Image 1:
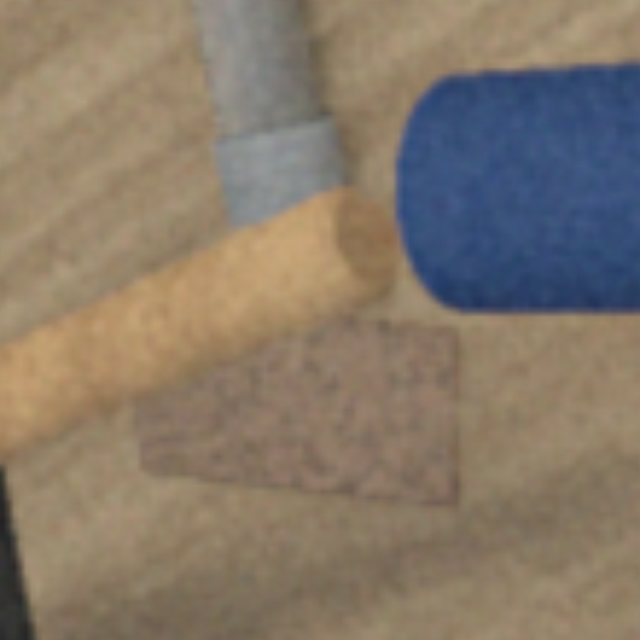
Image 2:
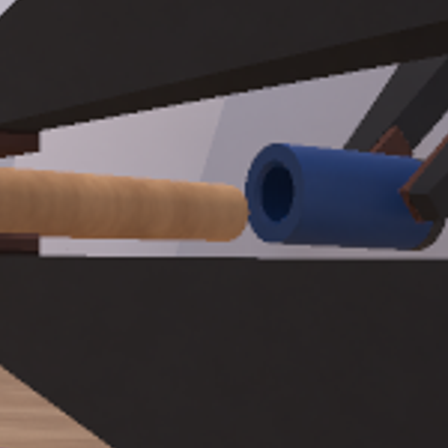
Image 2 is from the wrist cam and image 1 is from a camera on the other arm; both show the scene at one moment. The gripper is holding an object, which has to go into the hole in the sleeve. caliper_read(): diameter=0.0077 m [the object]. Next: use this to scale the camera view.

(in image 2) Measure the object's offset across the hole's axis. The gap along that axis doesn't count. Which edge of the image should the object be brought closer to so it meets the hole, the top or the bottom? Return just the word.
top
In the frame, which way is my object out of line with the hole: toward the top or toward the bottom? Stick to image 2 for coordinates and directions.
bottom
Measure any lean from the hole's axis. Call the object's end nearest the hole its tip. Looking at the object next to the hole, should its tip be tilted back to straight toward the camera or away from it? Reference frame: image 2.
Its tip should be tilted back toward the camera.
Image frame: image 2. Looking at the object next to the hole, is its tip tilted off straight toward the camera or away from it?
Its tip is tilted off away from the camera.
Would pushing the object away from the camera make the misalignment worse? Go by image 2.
No
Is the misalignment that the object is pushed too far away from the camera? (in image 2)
No
